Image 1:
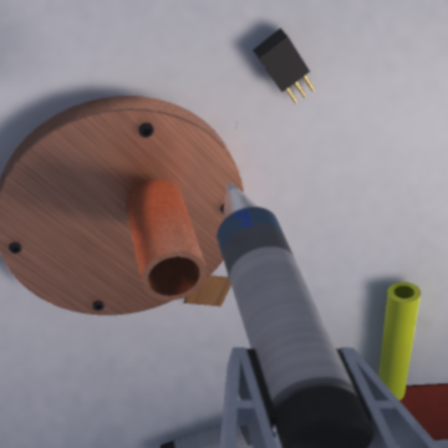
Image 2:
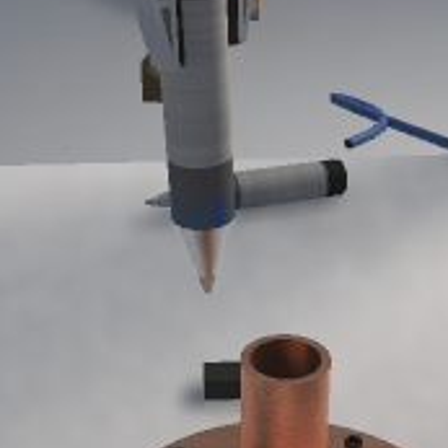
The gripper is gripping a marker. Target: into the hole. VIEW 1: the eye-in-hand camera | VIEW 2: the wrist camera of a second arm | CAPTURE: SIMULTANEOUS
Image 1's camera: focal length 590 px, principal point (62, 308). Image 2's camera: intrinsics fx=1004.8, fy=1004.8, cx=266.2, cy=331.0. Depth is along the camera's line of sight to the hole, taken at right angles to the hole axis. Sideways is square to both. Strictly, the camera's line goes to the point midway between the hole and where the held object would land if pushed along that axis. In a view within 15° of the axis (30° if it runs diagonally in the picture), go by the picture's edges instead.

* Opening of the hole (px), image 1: (173, 276)
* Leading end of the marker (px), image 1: (229, 185)
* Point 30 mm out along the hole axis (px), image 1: (190, 336)
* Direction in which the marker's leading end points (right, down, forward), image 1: [0.00, -0.69, 0.72]
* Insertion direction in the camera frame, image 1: [-0.05, -0.69, 0.72]
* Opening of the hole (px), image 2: (285, 358)
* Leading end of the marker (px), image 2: (207, 292)
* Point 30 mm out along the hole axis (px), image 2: (288, 256)
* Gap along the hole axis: 0 mm
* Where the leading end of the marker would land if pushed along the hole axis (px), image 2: (208, 292)
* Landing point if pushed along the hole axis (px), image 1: (229, 184)
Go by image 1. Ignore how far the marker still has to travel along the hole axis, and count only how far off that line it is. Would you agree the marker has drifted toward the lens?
Yes
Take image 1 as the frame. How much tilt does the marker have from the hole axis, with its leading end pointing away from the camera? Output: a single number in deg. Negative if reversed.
1
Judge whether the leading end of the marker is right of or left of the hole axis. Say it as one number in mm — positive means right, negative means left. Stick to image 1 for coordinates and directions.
27
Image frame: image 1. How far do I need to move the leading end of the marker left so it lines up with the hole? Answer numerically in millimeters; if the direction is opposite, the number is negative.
27
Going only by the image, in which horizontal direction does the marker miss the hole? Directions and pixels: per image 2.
Leftward
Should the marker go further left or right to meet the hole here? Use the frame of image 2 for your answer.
right
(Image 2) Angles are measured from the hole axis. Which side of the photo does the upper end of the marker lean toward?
The left.
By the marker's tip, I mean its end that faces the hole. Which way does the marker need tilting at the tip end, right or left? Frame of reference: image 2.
Left
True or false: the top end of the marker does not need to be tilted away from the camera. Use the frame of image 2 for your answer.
False
